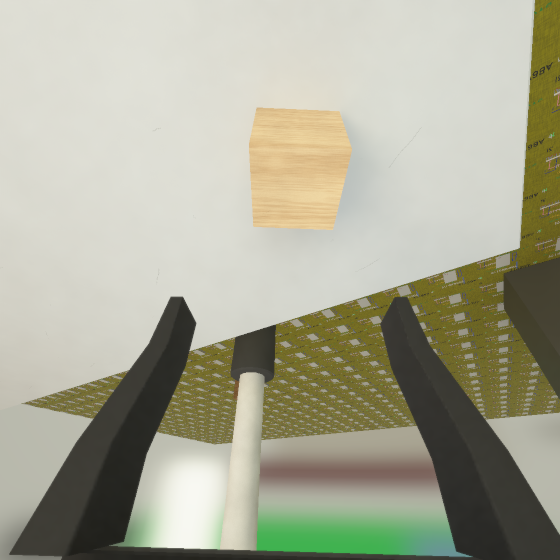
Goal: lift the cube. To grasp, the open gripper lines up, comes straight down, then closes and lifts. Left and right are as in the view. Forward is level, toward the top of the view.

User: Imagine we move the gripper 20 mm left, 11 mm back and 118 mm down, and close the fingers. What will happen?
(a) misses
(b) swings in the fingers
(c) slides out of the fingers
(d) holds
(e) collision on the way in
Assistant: e

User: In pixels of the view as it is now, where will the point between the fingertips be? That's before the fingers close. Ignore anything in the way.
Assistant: (259, 179)

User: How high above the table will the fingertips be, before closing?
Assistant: 36 mm
